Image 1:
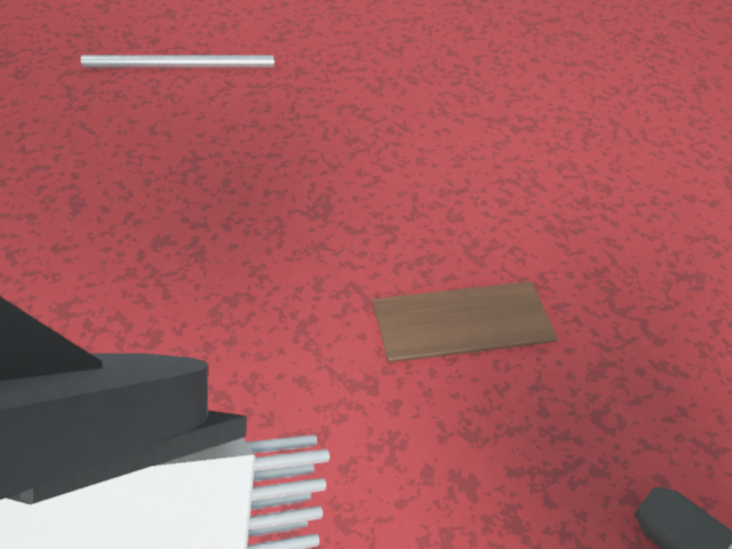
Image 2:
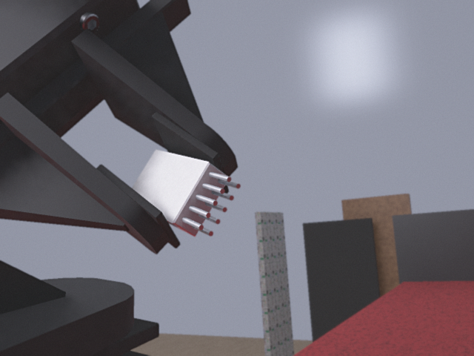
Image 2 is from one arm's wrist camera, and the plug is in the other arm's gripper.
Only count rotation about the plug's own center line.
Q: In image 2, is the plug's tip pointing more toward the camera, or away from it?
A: toward
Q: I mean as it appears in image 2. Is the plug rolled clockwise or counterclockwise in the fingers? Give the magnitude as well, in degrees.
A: counterclockwise, 14°
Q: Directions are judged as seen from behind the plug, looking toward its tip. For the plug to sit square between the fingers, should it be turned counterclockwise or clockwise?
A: counterclockwise
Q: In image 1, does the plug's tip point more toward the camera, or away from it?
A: away
